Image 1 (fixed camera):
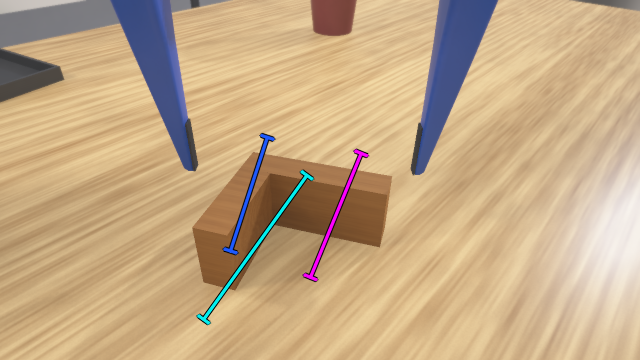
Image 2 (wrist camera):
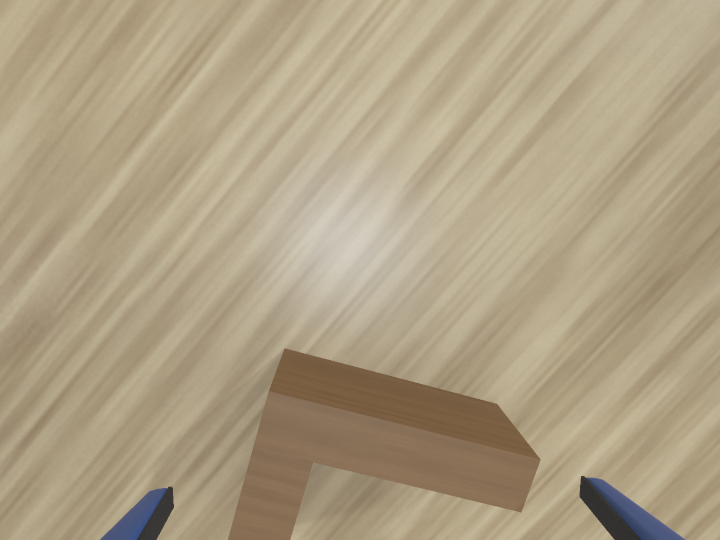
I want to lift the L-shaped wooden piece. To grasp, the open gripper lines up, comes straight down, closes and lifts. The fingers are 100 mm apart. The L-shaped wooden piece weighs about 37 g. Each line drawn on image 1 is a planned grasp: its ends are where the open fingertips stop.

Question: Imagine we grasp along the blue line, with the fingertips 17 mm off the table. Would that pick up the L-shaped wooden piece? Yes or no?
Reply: No
